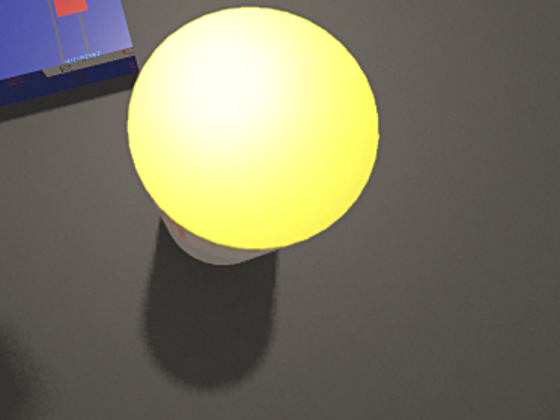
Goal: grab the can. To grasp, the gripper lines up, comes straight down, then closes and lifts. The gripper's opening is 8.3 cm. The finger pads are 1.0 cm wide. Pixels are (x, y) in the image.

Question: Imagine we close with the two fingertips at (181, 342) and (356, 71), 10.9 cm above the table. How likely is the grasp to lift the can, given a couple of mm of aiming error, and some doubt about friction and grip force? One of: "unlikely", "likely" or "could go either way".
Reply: could go either way
